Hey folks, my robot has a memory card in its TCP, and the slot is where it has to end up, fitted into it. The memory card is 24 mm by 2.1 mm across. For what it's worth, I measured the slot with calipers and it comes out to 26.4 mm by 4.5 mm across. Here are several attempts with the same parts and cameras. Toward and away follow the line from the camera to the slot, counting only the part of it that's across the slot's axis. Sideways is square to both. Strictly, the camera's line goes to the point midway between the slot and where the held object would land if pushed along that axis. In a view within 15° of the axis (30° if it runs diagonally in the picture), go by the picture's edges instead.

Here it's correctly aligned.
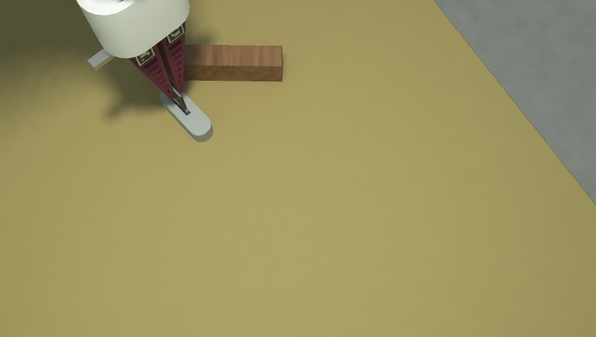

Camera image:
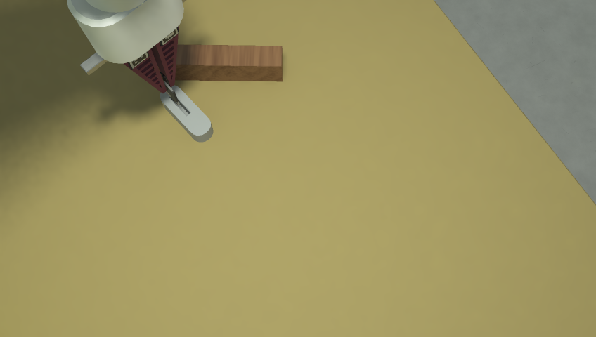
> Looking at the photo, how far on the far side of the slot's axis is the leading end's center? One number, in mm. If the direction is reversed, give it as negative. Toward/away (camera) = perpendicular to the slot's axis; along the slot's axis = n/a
8
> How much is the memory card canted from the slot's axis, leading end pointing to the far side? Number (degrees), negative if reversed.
5
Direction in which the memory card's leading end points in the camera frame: [-0.03, 0.26, 0.97]
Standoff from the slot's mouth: 6 mm

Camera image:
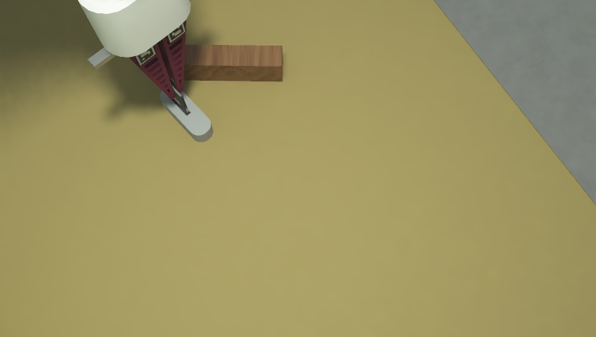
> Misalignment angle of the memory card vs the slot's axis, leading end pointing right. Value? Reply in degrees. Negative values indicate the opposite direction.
0
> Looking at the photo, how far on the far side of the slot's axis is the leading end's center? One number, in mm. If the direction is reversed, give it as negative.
-1
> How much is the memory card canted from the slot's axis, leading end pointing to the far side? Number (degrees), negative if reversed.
0
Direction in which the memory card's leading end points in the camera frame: [0.01, 0.34, 0.94]
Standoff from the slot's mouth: 2 mm

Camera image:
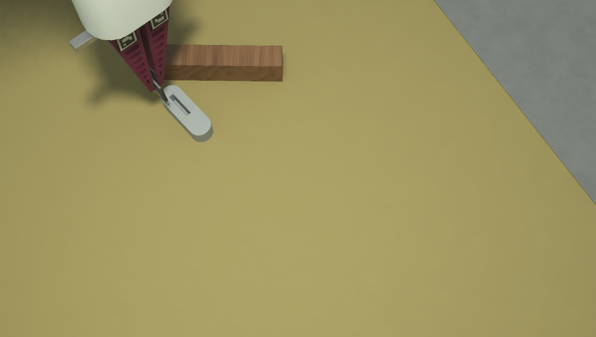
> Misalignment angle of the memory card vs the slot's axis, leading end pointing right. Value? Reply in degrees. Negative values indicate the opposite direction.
2
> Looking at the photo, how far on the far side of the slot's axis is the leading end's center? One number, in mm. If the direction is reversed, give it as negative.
12
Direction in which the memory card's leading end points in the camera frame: [0.03, 0.34, 0.94]
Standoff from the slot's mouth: 6 mm

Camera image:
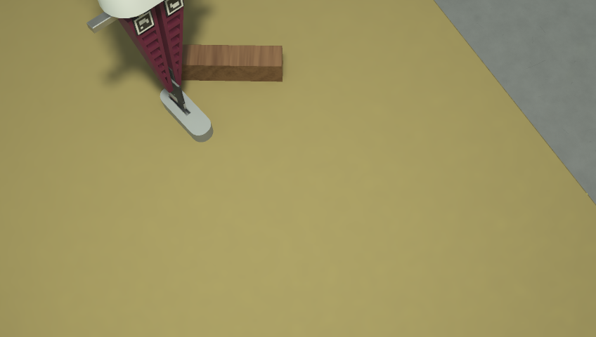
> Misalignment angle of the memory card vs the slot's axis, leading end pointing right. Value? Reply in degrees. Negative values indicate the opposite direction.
-4
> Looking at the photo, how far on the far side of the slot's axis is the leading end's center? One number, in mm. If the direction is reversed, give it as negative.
2
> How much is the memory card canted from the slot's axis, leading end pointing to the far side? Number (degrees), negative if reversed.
-11
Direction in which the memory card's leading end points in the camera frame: [0.01, 0.52, 0.85]
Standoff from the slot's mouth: 2 mm

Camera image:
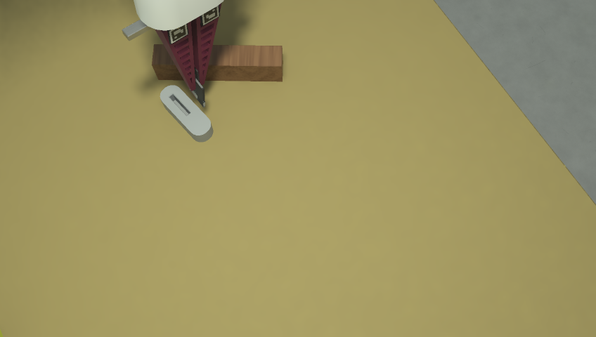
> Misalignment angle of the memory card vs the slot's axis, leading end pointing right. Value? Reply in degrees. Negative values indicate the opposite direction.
-8
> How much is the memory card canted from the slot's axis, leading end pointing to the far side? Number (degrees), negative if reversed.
-2
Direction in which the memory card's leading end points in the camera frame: [-0.10, 0.42, 0.90]
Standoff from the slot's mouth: 3 mm

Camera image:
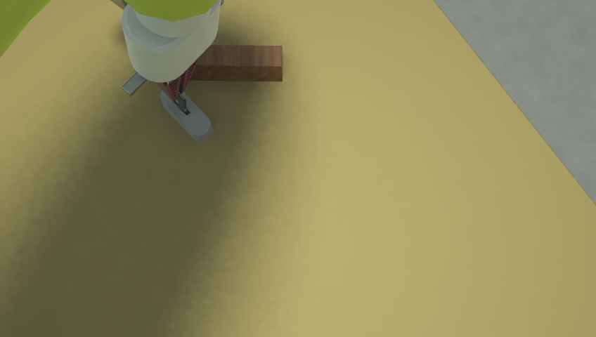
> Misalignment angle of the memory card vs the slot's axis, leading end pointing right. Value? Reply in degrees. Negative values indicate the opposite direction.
-6
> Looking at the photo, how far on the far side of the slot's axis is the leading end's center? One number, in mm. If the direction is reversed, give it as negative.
2
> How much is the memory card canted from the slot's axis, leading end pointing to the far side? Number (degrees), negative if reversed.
11
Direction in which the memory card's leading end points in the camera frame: [-0.17, 0.21, 0.96]
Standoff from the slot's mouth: 3 mm

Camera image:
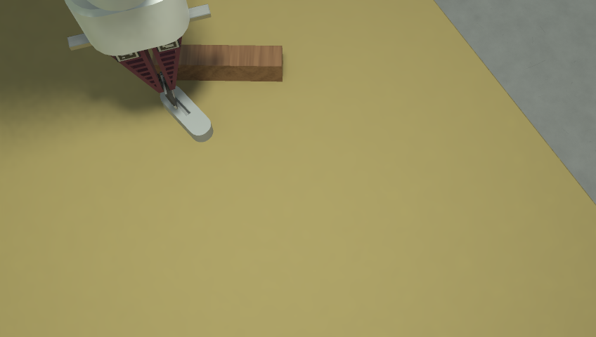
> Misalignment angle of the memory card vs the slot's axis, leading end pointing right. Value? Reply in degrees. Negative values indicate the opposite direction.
7
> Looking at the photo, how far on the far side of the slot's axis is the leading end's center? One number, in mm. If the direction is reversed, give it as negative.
-1
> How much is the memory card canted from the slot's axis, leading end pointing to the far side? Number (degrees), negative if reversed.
1
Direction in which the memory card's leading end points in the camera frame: [0.11, 0.29, 0.95]
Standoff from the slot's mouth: 17 mm
